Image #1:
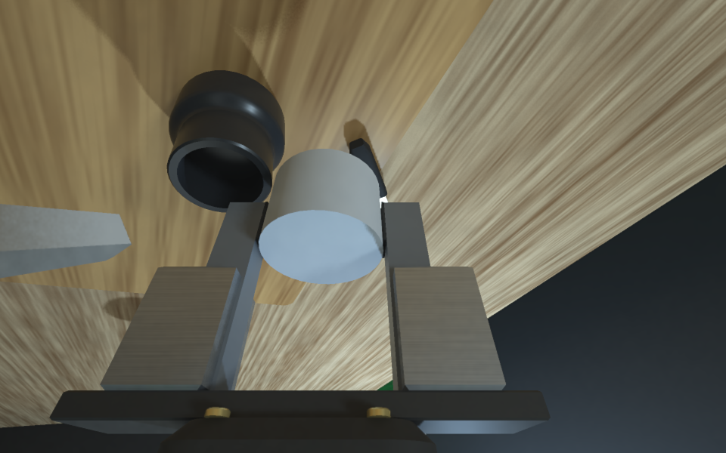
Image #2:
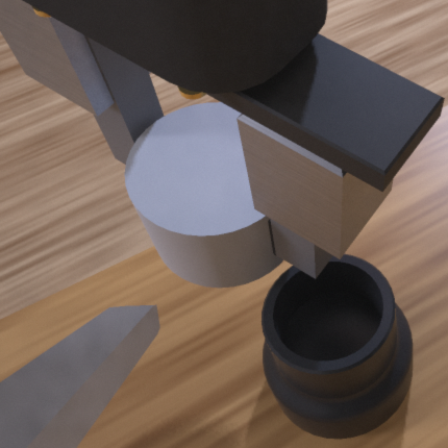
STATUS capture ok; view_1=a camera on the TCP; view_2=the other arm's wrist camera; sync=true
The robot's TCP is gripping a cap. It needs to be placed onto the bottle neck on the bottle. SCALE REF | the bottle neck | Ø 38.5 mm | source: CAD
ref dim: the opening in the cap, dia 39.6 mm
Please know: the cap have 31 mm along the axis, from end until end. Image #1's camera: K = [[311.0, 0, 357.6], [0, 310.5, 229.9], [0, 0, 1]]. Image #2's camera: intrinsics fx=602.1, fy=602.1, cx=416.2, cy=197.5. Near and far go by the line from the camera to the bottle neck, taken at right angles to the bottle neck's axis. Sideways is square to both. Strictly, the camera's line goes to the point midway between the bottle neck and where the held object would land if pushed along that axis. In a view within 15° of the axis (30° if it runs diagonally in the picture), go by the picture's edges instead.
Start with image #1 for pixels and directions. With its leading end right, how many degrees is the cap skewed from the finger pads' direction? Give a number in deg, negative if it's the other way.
0

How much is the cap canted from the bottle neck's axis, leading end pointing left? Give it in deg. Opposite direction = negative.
-8
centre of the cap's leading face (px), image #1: (327, 191)
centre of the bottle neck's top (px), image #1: (222, 180)
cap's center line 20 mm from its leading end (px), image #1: (324, 228)
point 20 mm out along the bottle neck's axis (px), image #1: (214, 217)
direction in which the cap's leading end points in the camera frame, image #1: [0.00, -0.76, 0.65]
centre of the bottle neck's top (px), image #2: (328, 308)
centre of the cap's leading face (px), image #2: (228, 223)
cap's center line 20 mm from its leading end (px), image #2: (218, 187)
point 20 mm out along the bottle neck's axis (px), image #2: (319, 273)
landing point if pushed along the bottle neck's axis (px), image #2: (232, 233)
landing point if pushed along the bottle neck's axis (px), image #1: (326, 183)

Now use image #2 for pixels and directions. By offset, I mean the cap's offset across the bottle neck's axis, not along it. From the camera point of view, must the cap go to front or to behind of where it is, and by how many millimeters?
To front, 36.9 mm

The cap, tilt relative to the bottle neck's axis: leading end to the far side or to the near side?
far side

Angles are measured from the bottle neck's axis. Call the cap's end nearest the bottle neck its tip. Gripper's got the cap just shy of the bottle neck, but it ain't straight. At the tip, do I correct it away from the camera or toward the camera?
Toward
